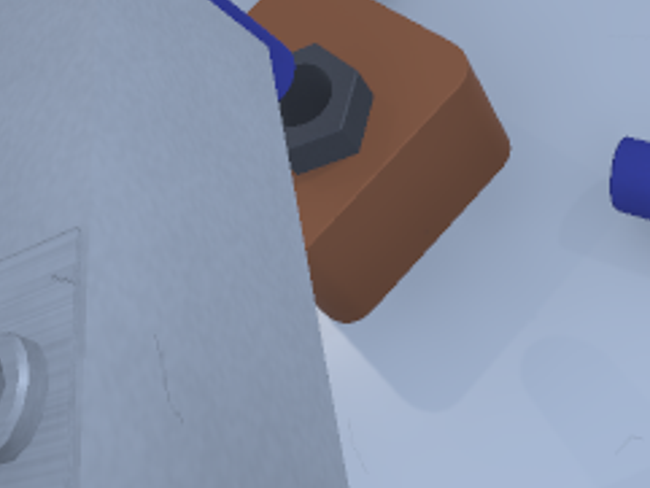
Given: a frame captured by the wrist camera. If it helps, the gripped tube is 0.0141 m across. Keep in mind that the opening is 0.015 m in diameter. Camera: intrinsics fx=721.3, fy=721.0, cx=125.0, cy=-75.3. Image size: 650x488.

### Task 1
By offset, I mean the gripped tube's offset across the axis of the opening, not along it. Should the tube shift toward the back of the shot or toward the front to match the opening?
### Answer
Toward the back

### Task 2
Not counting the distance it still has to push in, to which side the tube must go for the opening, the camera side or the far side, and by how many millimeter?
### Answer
To the far side, 8.9 mm.

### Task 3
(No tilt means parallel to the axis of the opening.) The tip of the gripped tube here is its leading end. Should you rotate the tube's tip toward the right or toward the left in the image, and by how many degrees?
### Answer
Toward the left, 11°

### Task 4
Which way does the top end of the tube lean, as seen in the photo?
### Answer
Left

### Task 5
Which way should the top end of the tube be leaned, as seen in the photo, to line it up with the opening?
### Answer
Right
